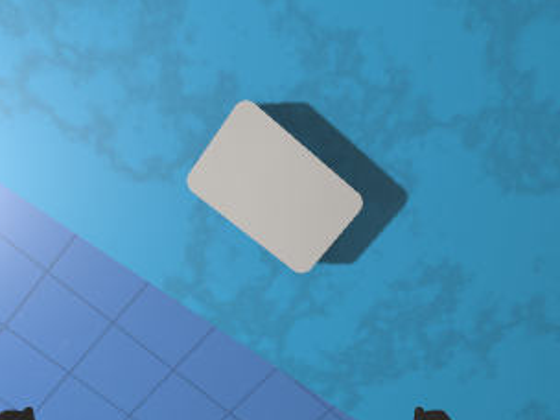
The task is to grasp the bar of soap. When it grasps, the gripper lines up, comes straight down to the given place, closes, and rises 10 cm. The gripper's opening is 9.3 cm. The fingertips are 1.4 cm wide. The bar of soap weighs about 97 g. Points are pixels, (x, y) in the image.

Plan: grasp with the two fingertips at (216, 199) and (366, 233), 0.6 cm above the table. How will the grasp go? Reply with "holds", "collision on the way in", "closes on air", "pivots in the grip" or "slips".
collision on the way in
